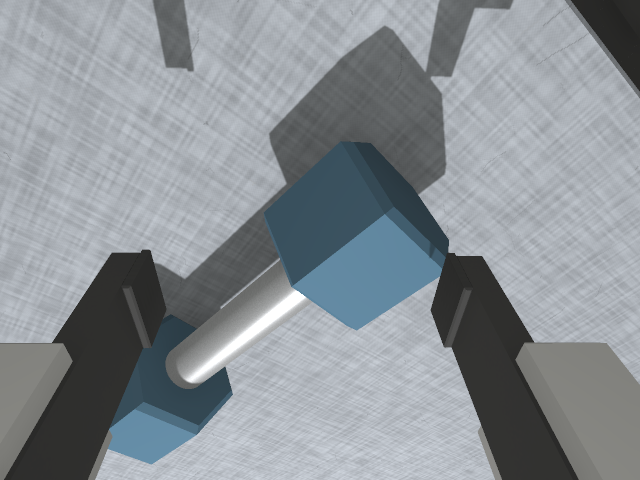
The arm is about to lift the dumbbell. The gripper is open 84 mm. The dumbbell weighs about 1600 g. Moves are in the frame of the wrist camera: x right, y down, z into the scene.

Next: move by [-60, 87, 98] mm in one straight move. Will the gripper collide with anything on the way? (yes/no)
yes

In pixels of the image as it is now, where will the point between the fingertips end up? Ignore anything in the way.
[202, 419]
